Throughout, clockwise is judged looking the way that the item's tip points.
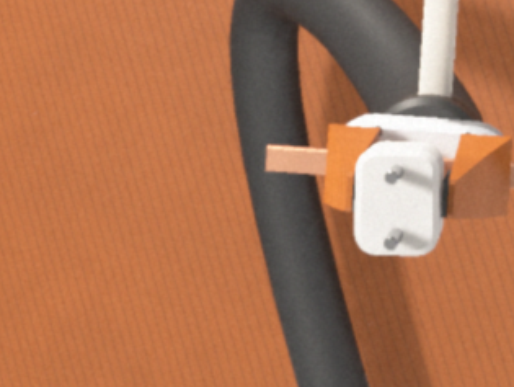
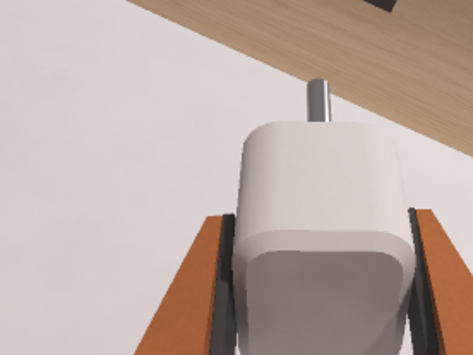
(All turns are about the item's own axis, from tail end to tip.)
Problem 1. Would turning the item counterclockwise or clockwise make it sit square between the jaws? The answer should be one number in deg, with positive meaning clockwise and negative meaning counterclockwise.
-3
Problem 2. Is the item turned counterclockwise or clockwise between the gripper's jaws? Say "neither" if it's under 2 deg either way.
Clockwise
